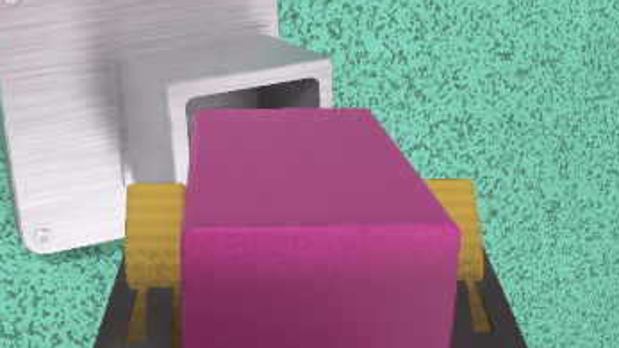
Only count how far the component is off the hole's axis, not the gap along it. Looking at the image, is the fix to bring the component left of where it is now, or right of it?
The fix is to bring it right.

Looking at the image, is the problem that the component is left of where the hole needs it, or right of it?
It's left of it.

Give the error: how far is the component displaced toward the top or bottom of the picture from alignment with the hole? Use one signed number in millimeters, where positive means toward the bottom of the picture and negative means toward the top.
-5 mm

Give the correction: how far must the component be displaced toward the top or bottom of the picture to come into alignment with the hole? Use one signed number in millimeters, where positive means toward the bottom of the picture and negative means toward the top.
+5 mm

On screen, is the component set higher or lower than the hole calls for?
higher

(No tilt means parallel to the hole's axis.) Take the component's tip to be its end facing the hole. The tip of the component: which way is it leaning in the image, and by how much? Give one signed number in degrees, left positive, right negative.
-22°

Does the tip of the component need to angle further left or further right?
Further left

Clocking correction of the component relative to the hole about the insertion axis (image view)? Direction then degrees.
CCW 4 deg
